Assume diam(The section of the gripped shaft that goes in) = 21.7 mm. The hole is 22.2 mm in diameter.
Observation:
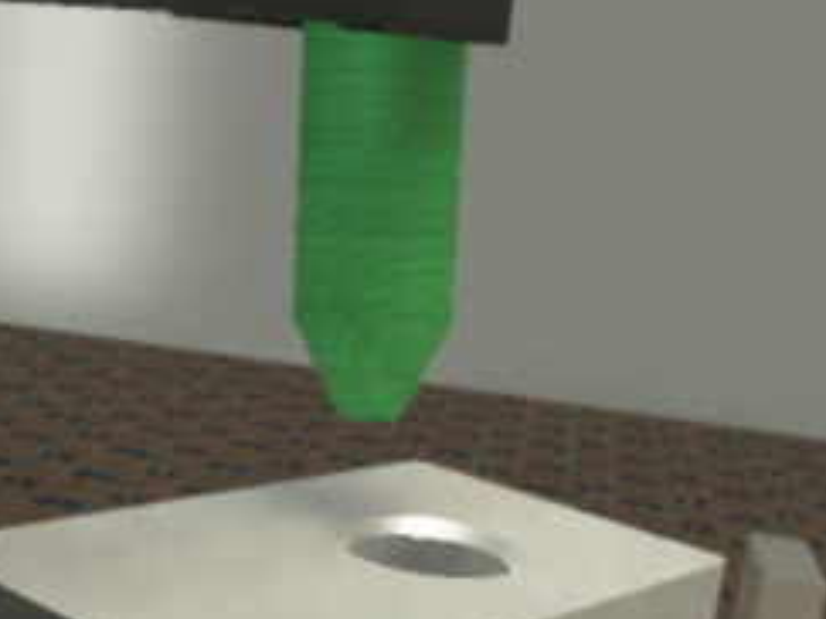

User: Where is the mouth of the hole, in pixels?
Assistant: (430, 545)
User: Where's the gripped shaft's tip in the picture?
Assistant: (368, 416)
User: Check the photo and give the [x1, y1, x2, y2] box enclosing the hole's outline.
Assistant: [348, 520, 512, 572]
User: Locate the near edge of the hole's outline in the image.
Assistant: (429, 570)
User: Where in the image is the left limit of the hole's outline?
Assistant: (348, 535)
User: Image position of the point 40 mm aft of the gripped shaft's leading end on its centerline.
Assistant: (381, 117)
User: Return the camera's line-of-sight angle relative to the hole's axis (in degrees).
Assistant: 73 deg
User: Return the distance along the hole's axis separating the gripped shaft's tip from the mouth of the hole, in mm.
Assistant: 15.0 mm
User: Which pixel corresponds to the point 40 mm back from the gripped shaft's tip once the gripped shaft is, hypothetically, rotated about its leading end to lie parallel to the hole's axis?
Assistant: (404, 118)
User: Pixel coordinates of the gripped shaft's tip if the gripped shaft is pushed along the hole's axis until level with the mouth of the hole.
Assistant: (355, 520)
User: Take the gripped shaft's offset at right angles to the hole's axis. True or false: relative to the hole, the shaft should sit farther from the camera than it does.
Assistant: False
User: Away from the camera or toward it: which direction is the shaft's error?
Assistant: Away from the camera.
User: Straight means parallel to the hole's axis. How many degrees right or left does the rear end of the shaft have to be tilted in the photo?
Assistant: 4° right.
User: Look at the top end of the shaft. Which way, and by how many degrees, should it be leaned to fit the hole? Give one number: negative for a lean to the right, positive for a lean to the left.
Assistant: -4°
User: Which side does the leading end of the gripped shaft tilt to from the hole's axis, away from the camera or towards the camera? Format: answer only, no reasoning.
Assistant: Towards
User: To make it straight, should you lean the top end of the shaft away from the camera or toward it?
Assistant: toward
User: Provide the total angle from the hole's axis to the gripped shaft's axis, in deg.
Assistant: 6 deg
